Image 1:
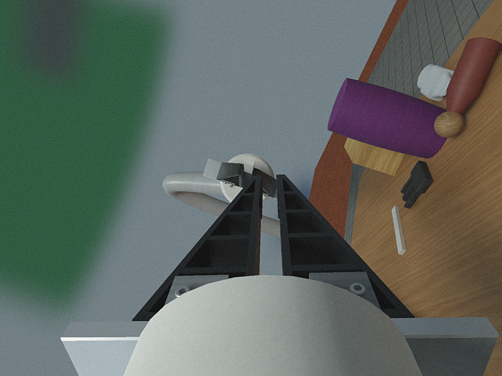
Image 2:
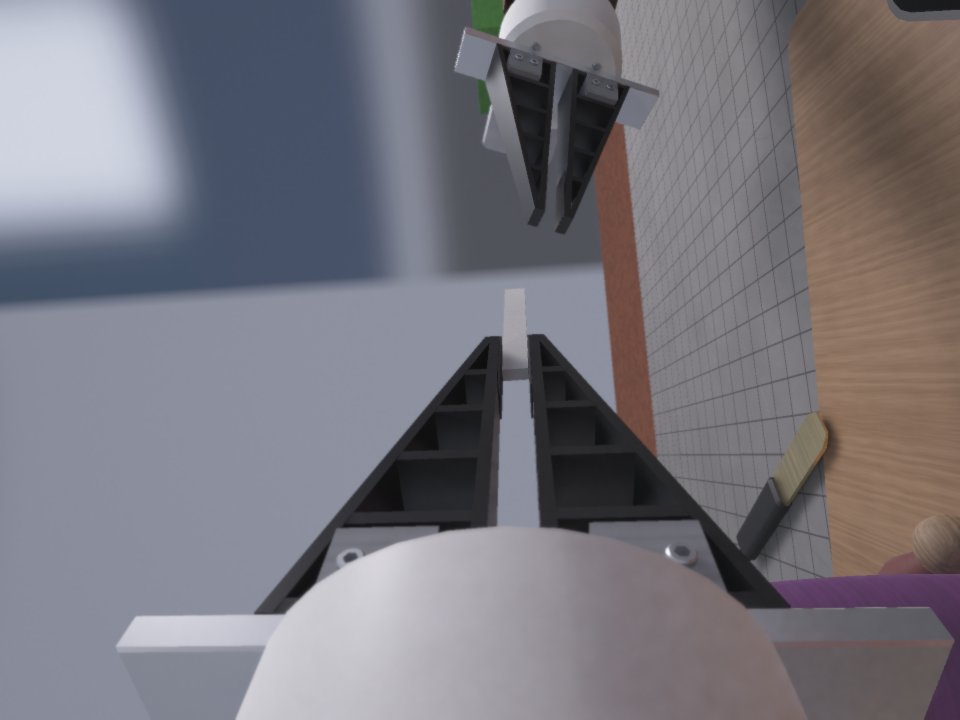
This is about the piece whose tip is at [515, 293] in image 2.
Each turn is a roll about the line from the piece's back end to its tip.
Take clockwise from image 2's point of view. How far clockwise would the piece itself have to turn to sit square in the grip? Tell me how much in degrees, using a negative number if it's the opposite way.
2
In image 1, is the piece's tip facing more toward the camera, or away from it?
Toward
